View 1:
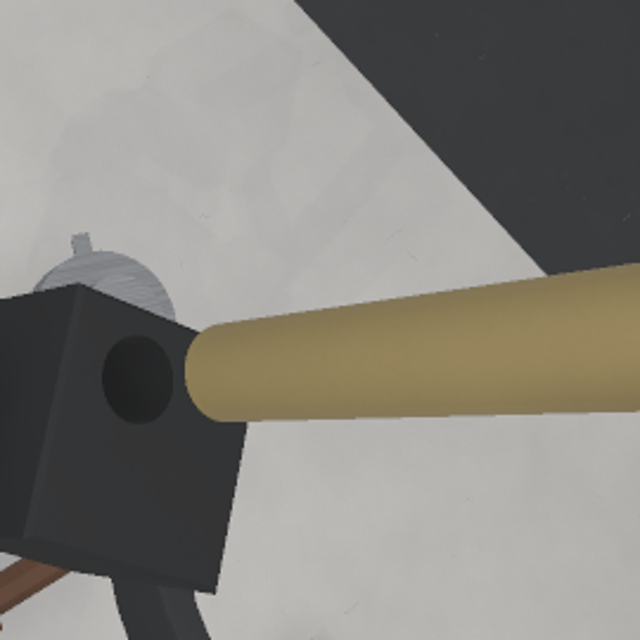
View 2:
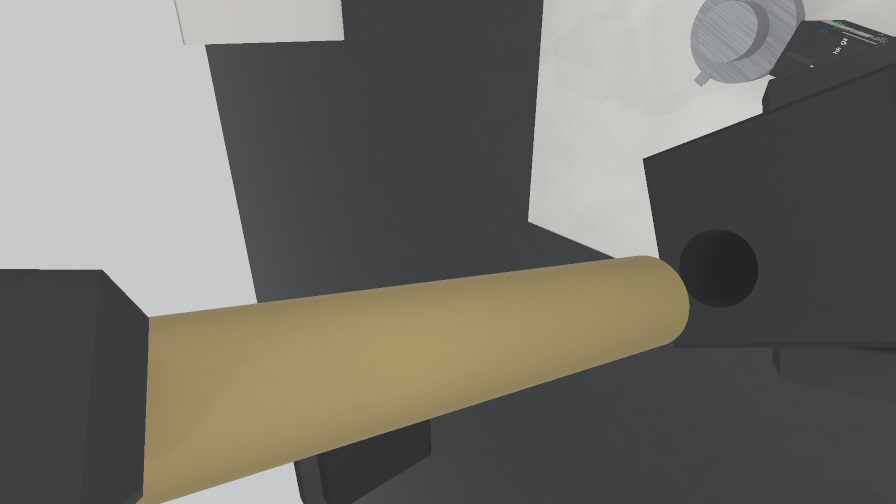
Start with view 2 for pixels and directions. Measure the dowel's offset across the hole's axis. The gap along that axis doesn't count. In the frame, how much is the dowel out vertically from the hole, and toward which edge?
3.8 mm, toward the bottom edge

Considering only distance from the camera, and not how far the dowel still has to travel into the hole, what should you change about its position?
Move it farther from the camera

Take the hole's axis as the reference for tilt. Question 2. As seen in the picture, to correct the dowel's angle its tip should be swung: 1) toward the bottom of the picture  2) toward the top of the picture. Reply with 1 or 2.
1

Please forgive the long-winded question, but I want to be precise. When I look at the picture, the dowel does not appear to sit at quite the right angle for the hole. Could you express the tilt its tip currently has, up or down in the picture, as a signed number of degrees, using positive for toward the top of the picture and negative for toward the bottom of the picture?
+4°

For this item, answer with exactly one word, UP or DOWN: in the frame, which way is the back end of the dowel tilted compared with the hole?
DOWN
